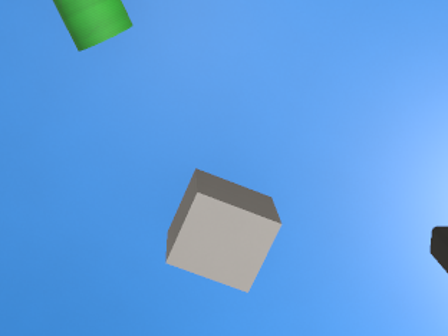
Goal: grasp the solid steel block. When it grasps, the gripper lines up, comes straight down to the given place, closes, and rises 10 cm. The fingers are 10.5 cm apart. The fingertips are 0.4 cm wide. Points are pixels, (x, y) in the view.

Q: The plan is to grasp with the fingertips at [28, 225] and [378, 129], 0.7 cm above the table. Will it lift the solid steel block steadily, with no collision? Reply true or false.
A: false
